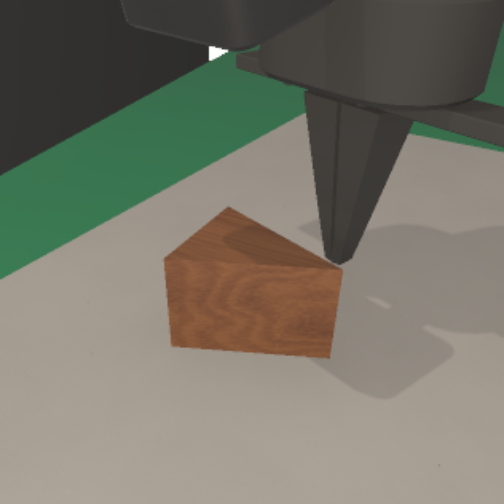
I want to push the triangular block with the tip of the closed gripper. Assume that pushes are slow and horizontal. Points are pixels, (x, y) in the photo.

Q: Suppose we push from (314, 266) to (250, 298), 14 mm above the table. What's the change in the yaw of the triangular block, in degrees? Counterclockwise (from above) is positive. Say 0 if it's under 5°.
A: 0

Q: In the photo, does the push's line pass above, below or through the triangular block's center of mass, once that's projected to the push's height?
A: Through it

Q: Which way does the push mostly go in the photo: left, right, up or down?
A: left
